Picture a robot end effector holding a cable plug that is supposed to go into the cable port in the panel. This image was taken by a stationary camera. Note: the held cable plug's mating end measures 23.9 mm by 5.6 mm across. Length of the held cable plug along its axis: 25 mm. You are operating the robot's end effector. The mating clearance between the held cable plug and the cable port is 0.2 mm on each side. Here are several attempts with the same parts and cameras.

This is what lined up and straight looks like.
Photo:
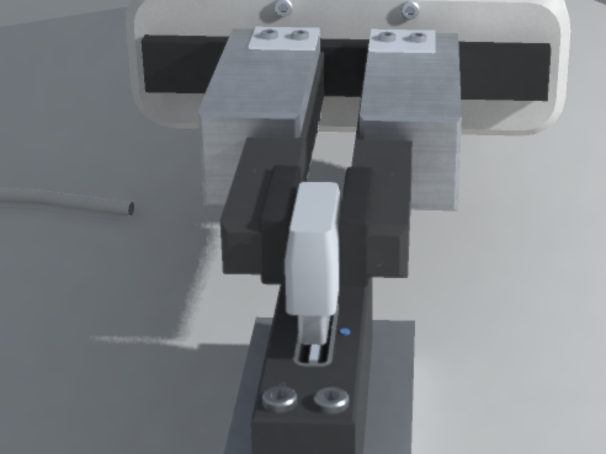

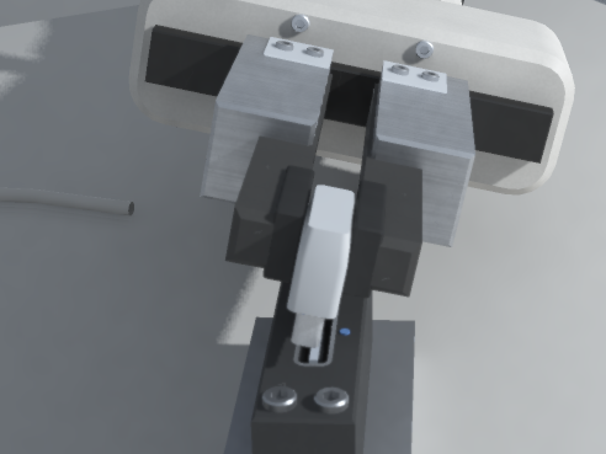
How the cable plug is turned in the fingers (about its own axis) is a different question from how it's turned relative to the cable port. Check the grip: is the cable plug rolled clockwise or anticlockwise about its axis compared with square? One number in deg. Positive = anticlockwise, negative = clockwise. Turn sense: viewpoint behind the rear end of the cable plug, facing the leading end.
0
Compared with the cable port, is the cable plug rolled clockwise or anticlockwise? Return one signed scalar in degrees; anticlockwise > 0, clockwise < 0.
0
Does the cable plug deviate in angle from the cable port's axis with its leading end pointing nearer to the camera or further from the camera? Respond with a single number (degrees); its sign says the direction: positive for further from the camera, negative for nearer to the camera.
-3
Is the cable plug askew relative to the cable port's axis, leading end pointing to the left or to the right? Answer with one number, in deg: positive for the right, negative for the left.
-11
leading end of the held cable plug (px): (309, 319)
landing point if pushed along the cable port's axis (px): (309, 342)
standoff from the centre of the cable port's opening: 5 mm

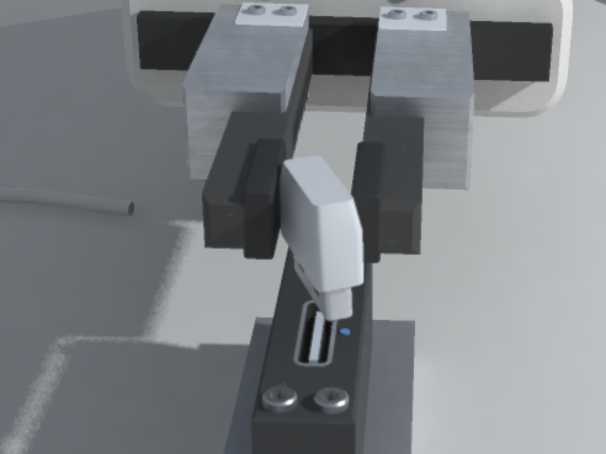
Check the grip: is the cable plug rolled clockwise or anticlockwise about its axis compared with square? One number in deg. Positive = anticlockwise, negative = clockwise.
21
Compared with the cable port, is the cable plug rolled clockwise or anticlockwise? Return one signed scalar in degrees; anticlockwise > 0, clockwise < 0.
21
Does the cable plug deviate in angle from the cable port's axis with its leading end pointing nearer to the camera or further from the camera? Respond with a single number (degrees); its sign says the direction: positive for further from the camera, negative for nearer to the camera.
0
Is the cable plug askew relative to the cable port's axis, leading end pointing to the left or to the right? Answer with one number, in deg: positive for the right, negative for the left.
2
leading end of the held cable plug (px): (322, 291)
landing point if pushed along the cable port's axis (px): (323, 339)
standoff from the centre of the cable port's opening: 11 mm

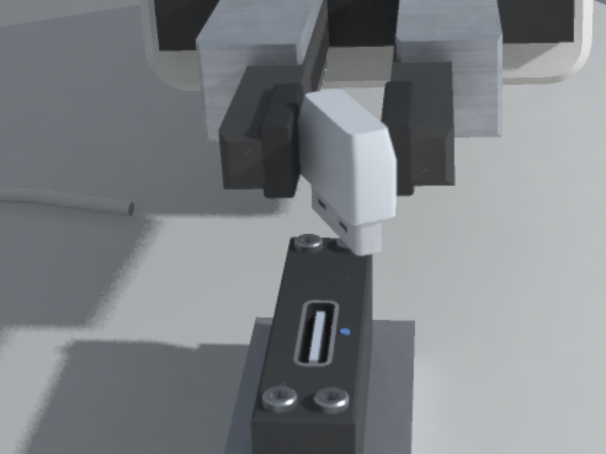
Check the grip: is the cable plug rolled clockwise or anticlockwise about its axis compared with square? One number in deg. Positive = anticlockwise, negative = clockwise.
27
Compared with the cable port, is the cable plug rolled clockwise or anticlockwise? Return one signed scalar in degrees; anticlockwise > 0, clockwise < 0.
27
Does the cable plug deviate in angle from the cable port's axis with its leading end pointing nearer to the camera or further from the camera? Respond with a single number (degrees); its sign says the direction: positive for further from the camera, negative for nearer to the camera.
0
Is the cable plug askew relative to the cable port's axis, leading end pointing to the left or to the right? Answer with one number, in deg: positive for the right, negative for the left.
0
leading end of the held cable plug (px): (345, 228)
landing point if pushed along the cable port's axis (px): (346, 340)
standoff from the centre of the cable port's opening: 26 mm

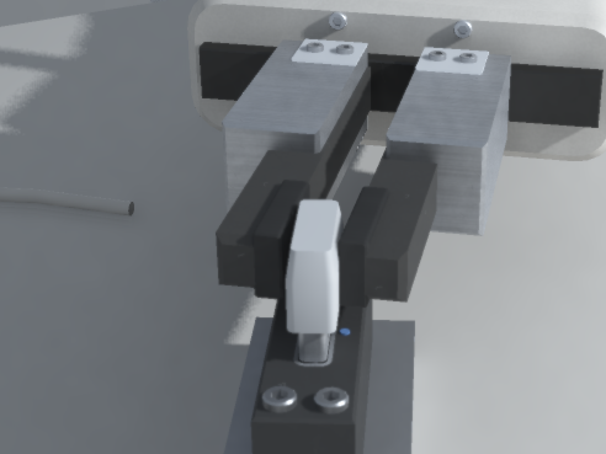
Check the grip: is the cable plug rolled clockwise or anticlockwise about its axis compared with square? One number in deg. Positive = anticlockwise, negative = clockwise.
8
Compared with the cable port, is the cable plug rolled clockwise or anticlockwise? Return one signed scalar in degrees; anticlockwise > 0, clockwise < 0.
0
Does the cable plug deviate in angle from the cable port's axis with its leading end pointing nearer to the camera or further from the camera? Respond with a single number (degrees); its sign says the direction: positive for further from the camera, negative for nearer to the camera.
0
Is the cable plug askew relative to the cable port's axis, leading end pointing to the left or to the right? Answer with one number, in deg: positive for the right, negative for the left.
0
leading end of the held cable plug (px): (317, 331)
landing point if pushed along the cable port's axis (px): (317, 332)
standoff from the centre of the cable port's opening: 0 mm
